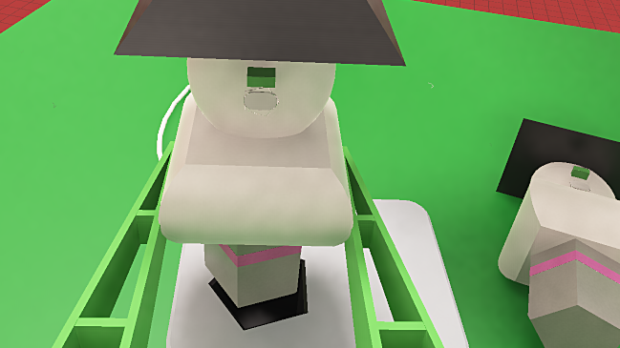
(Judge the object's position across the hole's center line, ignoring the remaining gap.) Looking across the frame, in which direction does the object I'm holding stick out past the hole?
To the left.
